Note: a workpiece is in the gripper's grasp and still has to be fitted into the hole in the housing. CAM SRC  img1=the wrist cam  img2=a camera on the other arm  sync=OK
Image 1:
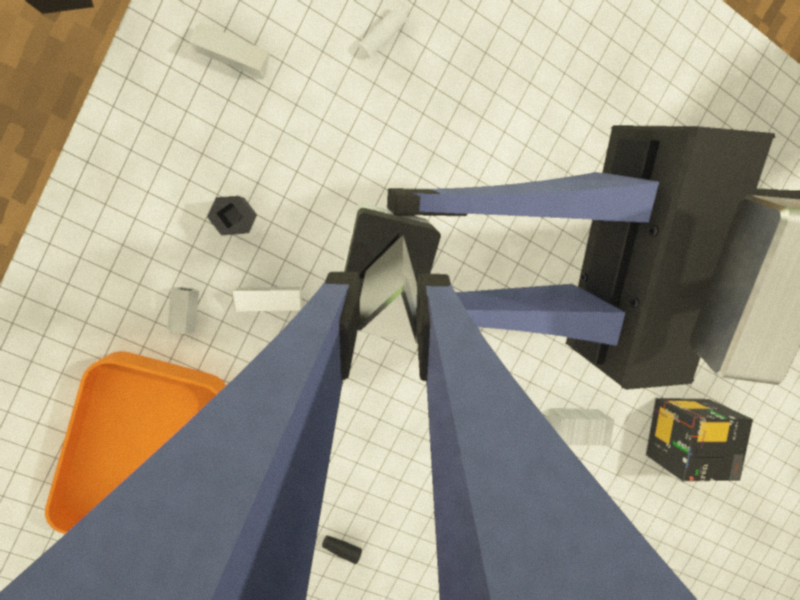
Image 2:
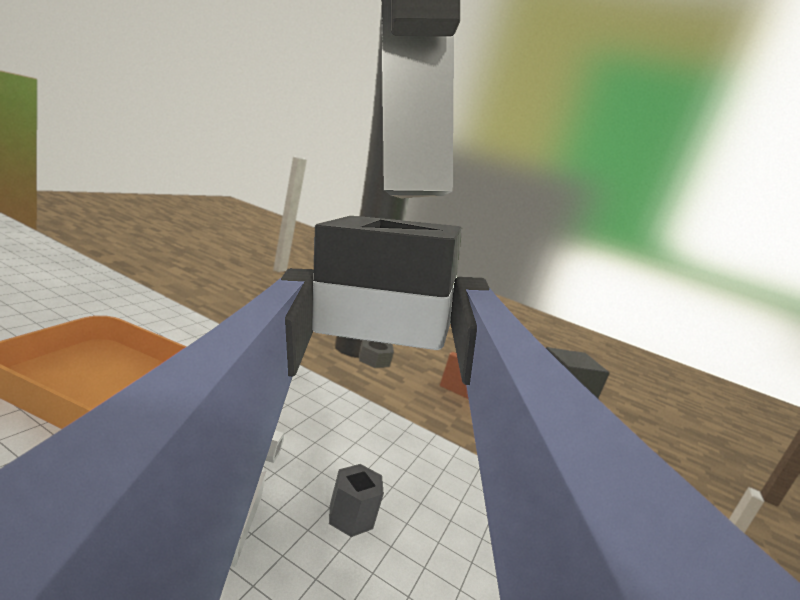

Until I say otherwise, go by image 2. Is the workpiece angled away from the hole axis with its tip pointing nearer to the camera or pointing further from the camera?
Nearer
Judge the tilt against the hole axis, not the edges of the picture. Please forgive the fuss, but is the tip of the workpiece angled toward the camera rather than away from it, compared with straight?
Yes
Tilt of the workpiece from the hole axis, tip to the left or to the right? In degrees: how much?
Right, 5.0 degrees
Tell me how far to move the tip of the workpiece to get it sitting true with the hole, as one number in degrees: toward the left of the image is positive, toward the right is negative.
5.0°
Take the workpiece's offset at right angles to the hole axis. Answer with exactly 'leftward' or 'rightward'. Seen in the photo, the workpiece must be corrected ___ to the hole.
leftward
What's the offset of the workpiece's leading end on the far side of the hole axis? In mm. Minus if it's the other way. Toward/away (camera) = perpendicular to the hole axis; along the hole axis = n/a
-0.9
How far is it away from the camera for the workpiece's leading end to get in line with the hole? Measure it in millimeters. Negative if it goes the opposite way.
0.9
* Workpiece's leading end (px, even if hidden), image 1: [395, 262]
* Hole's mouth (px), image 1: [390, 267]
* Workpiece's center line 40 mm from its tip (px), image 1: [393, 308]
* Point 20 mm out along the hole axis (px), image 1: [395, 282]
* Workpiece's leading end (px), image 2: [411, 196]
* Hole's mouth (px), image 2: [394, 225]
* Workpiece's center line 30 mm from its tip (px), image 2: [411, 78]
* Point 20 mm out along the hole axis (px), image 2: [400, 149]
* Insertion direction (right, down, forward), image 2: [-0.08, 0.96, 0.27]
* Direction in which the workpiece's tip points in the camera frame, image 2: [0.01, 0.99, 0.16]
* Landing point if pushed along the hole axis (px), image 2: [409, 226]
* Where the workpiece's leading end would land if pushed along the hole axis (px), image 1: [393, 257]
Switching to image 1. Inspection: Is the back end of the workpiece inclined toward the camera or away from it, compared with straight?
The back end is inclined 2.2° away from the camera.
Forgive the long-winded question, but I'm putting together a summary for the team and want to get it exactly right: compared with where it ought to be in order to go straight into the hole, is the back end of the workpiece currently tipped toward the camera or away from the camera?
Away
